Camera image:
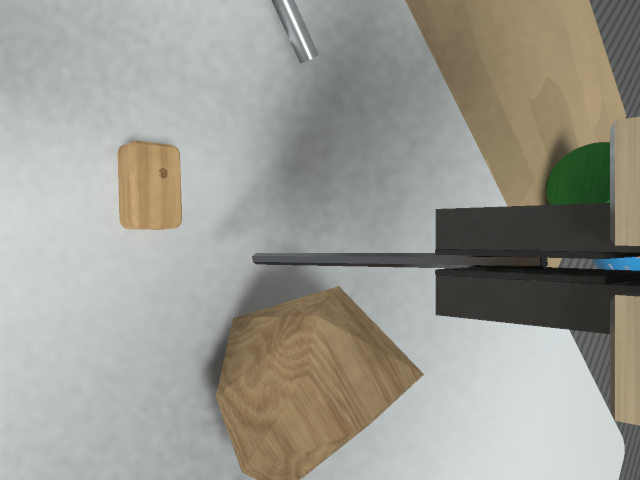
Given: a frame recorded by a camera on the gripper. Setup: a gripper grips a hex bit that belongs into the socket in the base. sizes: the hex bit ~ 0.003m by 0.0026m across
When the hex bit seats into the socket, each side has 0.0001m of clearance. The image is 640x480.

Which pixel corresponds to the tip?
x=255, y=258
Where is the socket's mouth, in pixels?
x=163, y=173
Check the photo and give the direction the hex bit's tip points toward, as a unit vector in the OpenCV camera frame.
[-0.70, 0.02, 0.71]
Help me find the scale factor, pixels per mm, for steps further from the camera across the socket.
3.0
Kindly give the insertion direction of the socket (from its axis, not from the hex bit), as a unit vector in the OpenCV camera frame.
[-0.71, 0.07, 0.70]
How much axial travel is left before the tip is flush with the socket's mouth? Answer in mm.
29.5 mm
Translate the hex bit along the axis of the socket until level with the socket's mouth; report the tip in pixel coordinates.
x=192, y=262
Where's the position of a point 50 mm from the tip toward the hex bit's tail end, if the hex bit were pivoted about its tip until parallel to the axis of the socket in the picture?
x=408, y=248
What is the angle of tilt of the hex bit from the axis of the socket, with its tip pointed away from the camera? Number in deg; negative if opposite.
1
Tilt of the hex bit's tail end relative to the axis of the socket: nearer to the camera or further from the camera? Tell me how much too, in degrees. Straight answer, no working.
nearer, 1°
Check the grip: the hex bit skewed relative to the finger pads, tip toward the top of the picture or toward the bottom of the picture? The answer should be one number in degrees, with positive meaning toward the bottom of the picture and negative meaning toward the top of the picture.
1
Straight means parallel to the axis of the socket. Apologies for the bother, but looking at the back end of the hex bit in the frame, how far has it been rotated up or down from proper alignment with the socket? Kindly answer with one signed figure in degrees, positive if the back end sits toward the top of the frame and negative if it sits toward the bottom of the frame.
-2°
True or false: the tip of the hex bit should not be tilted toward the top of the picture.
True
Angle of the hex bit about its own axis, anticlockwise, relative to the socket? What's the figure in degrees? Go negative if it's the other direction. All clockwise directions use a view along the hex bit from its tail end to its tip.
0
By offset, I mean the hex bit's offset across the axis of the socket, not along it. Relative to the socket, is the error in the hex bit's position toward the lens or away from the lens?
Away from the lens
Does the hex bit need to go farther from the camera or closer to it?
Closer to the camera, by 4.7 mm.
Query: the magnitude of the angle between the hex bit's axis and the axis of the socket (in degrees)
3°
